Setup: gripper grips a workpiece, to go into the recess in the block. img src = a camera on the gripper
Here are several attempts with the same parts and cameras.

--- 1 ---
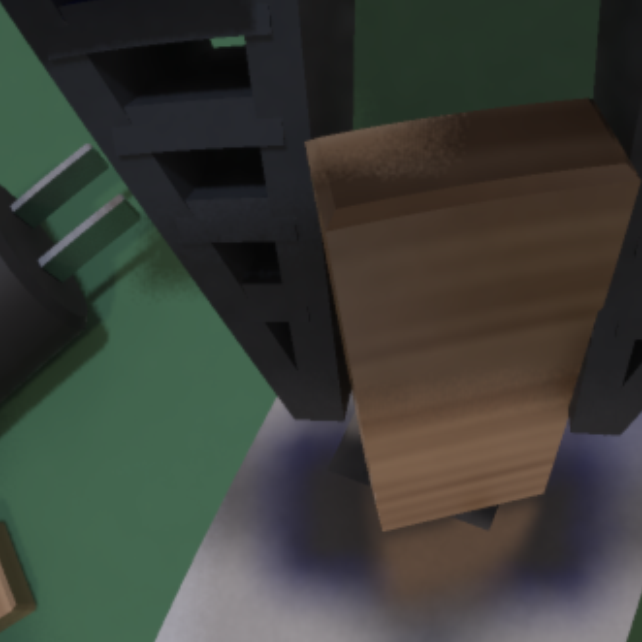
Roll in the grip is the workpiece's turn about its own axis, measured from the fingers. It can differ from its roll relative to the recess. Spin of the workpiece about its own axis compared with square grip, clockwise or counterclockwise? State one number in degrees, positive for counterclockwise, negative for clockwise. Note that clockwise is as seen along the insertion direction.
17
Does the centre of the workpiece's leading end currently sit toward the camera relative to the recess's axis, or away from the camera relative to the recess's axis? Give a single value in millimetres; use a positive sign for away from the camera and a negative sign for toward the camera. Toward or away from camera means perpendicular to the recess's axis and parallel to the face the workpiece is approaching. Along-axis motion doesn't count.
-1.9
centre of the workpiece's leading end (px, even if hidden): [454, 483]
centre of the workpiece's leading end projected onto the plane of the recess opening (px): [454, 484]
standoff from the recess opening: 0.3 mm

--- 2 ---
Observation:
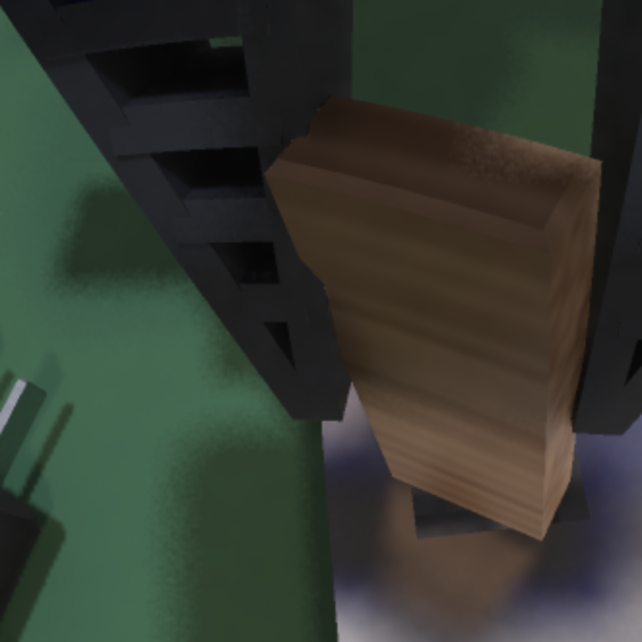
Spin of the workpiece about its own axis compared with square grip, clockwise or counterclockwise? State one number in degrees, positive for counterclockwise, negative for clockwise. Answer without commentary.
-24
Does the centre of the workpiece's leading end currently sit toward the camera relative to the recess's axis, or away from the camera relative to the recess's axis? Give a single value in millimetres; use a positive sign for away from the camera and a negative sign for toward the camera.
0.4
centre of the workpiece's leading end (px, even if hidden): [481, 480]
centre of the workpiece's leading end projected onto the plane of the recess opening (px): [480, 484]
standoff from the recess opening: 1.0 mm
